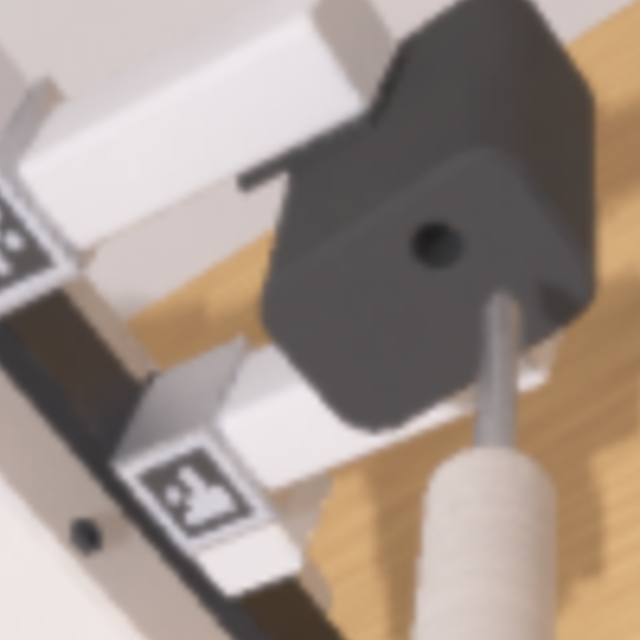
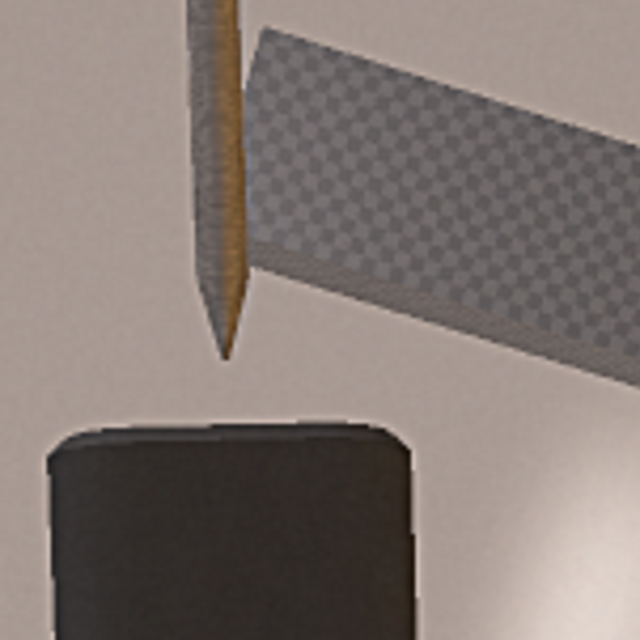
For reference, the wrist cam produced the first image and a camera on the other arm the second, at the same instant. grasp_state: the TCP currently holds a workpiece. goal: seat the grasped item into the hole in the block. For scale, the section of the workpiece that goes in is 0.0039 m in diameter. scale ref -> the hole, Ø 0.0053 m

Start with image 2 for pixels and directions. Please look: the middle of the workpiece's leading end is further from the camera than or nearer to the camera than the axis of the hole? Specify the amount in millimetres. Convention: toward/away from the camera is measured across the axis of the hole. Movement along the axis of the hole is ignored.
6.1 mm further
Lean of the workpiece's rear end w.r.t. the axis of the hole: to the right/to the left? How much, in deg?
0.0°
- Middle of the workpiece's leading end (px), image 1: (503, 288)
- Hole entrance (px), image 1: (437, 248)
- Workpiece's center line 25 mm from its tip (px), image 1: (496, 413)
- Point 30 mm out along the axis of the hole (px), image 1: (423, 391)
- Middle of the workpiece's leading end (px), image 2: (225, 359)
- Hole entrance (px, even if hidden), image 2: (177, 485)
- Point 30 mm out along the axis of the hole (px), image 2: (160, 55)
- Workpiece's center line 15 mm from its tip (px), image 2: (218, 154)
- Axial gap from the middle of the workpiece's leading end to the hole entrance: 10.2 mm
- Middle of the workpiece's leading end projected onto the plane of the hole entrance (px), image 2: (230, 498)
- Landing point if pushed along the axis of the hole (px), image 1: (505, 243)
